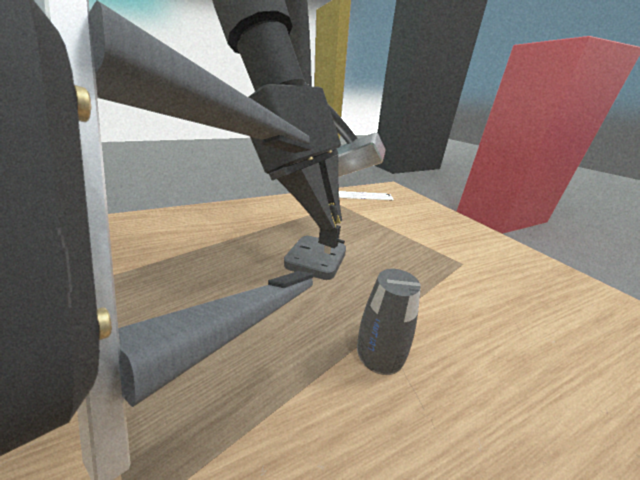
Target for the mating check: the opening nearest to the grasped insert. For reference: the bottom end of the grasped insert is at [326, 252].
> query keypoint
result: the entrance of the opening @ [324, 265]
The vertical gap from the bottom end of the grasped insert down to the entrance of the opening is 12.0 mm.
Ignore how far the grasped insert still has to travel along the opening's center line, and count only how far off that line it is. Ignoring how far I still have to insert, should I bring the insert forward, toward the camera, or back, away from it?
I should bring it forward.
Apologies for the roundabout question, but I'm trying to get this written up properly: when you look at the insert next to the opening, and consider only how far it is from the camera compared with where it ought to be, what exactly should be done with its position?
Move it closer to the camera
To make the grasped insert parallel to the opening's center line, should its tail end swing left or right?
left
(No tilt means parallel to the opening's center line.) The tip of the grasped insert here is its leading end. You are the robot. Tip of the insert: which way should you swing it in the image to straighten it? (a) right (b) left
a
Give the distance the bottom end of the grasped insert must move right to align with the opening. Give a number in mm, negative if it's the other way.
-1.5
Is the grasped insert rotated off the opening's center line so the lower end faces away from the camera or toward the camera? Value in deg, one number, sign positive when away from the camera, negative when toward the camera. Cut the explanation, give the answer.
-4
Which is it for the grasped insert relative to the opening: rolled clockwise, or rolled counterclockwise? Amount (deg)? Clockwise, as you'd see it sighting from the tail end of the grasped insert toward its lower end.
Hard to tell from this view: somewhere between 36° clockwise and 17° counterclockwise. A closer look or another angle would help.
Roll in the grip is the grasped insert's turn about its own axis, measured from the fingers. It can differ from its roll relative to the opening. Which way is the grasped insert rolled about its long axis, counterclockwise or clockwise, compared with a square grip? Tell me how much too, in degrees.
Unclear from this view: somewhere between 11° clockwise and 42° counterclockwise. A closer look or another angle would help.
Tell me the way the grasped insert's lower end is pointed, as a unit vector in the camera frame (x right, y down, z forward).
[-0.10, 0.89, 0.44]
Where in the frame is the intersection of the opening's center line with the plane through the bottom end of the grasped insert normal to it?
[325, 255]
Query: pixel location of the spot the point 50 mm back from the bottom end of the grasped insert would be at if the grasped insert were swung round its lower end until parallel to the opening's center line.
[330, 207]
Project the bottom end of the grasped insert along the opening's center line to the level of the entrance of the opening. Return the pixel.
[326, 262]
